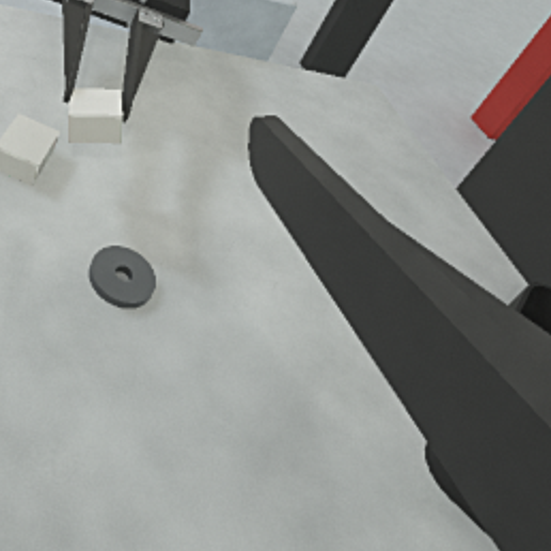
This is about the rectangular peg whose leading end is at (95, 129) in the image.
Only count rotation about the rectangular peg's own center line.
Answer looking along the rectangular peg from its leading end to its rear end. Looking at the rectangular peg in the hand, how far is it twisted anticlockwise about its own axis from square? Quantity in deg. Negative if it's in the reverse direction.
+19
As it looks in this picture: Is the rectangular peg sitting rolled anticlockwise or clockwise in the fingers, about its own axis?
anticlockwise
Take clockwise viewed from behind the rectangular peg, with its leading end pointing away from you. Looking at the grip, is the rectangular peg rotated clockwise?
yes
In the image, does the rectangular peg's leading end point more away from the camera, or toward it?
toward
